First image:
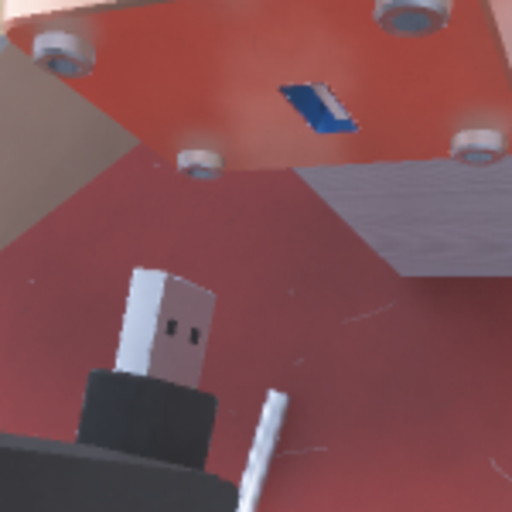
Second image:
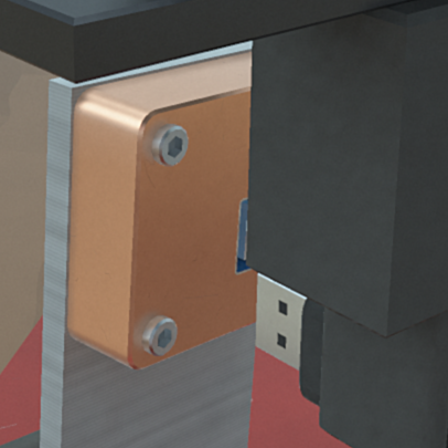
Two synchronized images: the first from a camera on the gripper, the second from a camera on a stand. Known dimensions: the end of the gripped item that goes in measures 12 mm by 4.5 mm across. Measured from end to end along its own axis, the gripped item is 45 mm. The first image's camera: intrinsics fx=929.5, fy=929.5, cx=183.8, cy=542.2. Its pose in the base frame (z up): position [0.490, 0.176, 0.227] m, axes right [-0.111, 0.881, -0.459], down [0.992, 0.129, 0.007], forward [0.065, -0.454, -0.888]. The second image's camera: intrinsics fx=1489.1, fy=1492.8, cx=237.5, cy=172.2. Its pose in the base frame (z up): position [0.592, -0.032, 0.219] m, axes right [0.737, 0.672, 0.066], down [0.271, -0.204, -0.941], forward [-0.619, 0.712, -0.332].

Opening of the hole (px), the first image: [320, 109]
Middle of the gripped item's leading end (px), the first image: [177, 281]
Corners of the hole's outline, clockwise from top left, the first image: [278, 87], [323, 82], [359, 130], [317, 133]
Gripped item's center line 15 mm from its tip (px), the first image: [152, 407]
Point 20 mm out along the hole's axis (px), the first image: [298, 296]
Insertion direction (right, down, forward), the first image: [0.11, -0.99, -0.06]
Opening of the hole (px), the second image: [248, 234]
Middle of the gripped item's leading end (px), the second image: [266, 305]
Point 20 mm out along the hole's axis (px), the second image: [346, 273]
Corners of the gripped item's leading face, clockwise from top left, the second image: [256, 272], [279, 263], [276, 337], [254, 346]
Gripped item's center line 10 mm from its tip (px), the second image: [314, 330]
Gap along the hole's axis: 18.1 mm
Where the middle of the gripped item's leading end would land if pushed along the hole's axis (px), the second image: [178, 266]
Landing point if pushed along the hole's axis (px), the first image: [194, 125]

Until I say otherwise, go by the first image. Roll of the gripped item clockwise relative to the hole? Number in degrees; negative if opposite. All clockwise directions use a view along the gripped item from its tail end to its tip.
-4

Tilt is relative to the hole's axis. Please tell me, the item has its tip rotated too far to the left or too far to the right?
Too far to the right.

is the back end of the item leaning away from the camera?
yes

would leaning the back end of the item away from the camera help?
no

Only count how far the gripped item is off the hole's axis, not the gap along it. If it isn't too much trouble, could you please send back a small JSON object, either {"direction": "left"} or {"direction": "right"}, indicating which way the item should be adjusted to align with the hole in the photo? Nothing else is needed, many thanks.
{"direction": "right"}

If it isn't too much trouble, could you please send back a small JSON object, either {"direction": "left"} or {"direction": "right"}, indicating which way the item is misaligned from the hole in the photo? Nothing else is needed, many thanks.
{"direction": "left"}

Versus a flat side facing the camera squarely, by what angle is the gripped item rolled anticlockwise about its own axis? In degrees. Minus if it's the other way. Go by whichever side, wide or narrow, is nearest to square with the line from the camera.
34

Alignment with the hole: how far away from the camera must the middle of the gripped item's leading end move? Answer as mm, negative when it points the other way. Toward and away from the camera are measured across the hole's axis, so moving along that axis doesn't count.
-8.2

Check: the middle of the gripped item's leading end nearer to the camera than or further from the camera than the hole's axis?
Further
